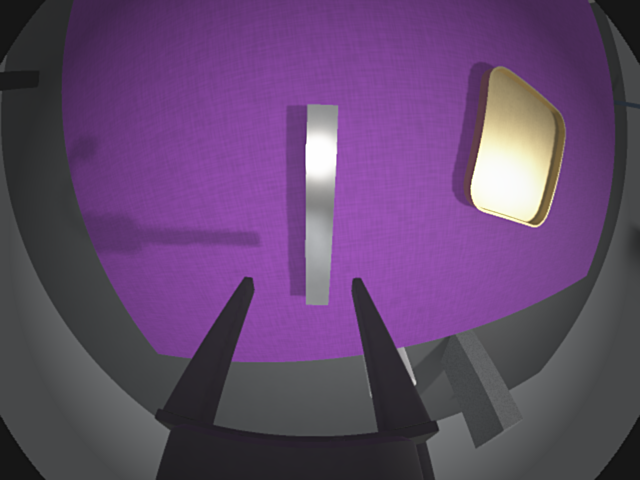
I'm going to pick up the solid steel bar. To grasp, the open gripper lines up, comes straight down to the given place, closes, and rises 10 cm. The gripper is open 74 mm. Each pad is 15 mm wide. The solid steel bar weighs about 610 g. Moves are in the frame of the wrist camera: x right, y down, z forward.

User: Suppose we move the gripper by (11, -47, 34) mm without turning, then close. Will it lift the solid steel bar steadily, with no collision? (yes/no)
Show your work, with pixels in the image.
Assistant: Open fingertips: (276, 224) and (359, 224)
Their height above the table: 22 mm
Way in: clear.
Between the pads: nothing. They close 6 mm short of it.
Answer: no
